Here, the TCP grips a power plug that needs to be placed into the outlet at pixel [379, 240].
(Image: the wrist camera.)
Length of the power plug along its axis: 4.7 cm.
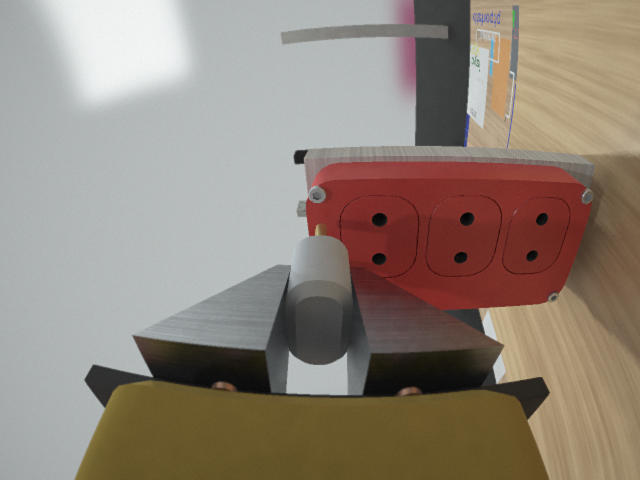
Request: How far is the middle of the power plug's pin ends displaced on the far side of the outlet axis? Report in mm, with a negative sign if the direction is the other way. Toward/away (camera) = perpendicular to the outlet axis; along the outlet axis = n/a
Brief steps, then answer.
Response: Tip at [320, 248], outlet at [379, 240]
Gap along the axis ≈ 5.6 mm
Pushed straight in, it lands at [322, 241]
Its miss has a component of 5.1 px to the far side
Scale that way ≈ 2.05 px/mm
Offset = 5.1 / 2.05 = 2.5 mm
So: 2.5
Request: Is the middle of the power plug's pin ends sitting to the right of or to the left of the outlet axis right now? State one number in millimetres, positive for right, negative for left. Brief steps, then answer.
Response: Tip at [320, 248], outlet at [379, 240]
Gap along the axis ≈ 5.6 mm
Pushed straight in, it lands at [322, 241]
Its miss has a component of 56.9 px left
Scale that way ≈ 2.42 px/mm
Offset = 56.9 / 2.42 = 23.5 mm
So: -23.5
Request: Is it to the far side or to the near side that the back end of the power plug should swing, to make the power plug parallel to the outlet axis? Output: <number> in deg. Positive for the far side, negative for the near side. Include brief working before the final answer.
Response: Tip at [320, 248]
30 mm back along its center line: [319, 296]
If it were straight, that would be at [310, 299]
The difference has a component of 3.1 px to the near side
At about 2.23 px/mm, that's 3.1 / 2.23 = 1.4 mm
Its back end leans asin(1.4 / 30) = 3° that way, so its tip points to the far side
So: 3
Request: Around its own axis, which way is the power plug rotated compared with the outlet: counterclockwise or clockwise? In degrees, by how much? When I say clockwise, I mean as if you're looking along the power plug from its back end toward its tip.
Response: 6 deg clockwise
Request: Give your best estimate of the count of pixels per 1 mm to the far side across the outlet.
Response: 2.1
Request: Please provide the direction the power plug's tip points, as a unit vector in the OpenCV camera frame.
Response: [0.02, -0.50, 0.87]
